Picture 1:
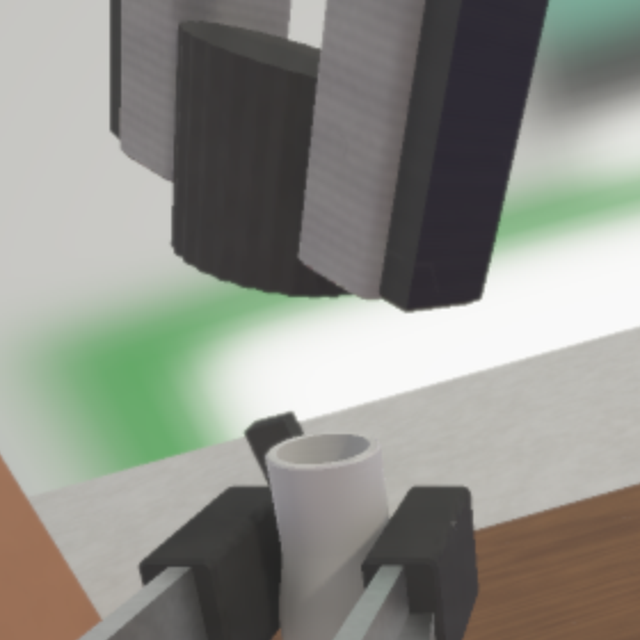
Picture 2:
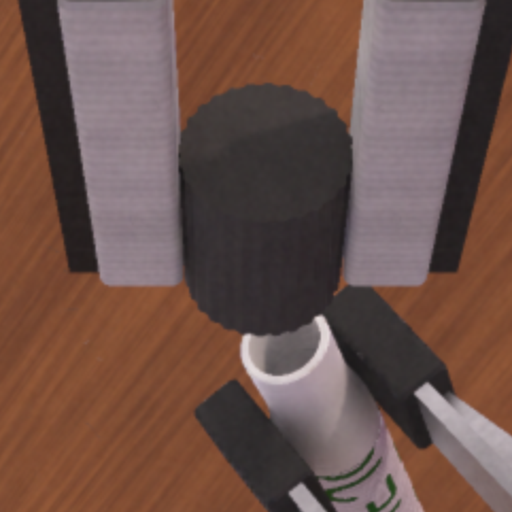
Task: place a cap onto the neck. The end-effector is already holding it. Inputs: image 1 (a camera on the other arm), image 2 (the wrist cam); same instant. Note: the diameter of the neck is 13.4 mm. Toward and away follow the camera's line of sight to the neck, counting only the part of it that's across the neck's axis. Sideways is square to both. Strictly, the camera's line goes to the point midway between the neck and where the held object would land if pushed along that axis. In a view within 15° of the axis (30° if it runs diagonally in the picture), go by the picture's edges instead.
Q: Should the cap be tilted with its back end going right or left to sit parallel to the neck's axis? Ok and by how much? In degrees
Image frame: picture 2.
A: Left, 18°

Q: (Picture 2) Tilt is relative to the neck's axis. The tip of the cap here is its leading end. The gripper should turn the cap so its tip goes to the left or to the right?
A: So the tip goes to the right.

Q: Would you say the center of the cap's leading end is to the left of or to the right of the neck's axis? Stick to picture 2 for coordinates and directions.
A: Right

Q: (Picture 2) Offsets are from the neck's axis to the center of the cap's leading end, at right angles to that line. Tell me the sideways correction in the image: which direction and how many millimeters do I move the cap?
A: Left, 2 mm

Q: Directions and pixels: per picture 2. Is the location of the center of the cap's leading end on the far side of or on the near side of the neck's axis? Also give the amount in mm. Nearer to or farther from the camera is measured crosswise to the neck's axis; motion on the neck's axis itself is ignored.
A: Near side, 6 mm

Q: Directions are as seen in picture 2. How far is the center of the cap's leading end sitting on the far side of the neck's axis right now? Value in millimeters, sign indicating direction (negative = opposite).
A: -6
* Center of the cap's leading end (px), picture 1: (277, 259)
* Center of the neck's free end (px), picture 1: (323, 448)
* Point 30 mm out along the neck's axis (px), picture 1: (285, 191)
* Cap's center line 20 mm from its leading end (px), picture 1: (297, 57)
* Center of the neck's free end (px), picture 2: (284, 341)
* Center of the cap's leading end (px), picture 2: (262, 271)
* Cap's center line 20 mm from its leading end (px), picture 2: (265, 152)
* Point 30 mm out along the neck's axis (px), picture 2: (216, 212)
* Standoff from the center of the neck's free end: 23 mm
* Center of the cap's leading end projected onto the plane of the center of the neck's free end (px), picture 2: (310, 366)
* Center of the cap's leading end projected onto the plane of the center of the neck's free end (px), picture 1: (310, 466)

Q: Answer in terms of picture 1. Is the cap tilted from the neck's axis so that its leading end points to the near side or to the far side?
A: Far side

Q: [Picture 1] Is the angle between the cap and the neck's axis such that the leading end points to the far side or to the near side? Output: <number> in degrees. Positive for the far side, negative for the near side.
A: 13

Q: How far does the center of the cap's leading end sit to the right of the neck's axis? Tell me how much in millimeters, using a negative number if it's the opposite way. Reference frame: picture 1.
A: -2

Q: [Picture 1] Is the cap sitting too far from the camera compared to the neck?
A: No

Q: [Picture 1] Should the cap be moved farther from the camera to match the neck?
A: Yes
